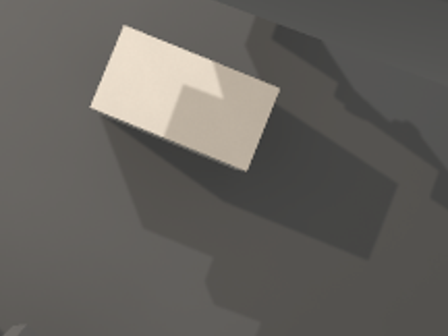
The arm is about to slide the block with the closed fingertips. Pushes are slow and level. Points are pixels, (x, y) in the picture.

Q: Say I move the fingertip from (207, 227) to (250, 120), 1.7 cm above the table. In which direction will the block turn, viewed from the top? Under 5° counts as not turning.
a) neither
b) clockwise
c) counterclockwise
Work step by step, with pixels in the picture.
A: In the picture, it goes mostly up.
The center of mass is at (183, 102).
The push's line passes right of the center of mass.
Pushing up, right of the center of mass, turns it counterclockwise.
Answer: c
